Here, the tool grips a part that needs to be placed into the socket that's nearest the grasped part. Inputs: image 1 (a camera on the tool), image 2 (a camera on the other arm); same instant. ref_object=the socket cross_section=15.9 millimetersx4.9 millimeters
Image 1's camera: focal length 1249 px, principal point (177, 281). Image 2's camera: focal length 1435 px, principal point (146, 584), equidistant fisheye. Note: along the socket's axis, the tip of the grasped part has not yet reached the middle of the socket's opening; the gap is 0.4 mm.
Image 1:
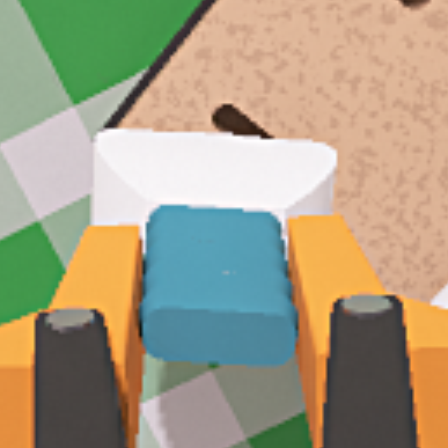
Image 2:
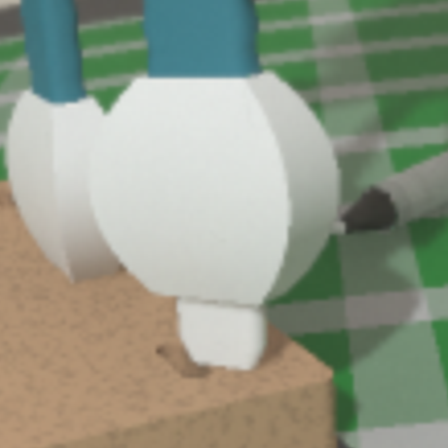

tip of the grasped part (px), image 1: (209, 142)
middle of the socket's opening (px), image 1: (252, 139)
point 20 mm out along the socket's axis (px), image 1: (253, 164)
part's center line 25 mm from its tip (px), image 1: (212, 187)
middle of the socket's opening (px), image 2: (183, 360)
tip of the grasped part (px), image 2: (224, 362)
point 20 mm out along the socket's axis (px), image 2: (172, 239)
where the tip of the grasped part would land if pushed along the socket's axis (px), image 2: (224, 365)
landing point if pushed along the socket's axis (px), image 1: (209, 141)
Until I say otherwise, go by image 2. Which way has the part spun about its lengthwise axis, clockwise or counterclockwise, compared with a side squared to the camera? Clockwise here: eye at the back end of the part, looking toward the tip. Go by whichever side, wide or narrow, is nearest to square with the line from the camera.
clockwise
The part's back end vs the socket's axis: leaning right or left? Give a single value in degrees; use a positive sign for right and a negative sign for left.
1
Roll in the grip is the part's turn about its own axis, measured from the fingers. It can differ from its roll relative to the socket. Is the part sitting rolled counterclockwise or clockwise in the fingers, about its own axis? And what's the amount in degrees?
7° clockwise
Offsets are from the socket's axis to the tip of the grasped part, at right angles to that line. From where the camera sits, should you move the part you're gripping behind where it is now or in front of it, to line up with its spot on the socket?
Behind
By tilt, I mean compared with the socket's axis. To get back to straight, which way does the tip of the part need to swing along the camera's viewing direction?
Away from the camera
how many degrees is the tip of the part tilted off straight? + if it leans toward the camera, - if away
+5°
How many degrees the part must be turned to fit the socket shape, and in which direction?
35° clockwise
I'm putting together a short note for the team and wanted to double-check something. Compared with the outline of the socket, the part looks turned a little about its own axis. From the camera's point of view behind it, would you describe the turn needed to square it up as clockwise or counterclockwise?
Clockwise
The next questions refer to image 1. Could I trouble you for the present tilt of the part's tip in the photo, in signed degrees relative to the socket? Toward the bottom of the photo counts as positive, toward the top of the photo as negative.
-4°
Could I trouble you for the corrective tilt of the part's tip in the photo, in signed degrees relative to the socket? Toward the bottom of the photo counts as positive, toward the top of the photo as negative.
+4°
